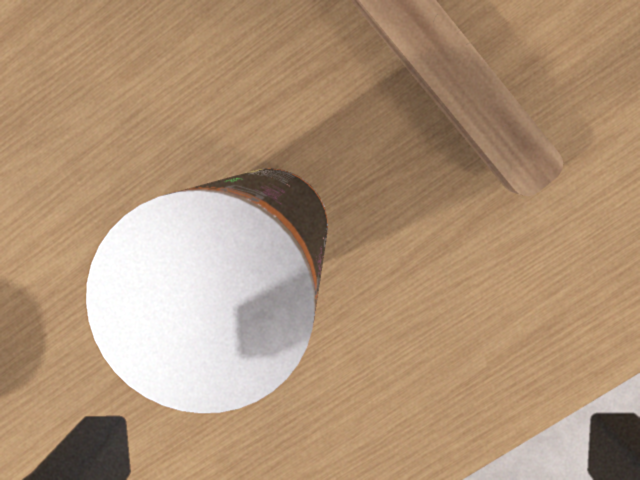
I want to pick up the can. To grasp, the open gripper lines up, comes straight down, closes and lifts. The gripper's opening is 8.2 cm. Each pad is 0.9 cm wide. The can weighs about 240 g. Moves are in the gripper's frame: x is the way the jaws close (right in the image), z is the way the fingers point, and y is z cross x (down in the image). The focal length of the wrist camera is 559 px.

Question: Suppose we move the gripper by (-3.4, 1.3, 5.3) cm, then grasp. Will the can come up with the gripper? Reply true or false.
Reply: false
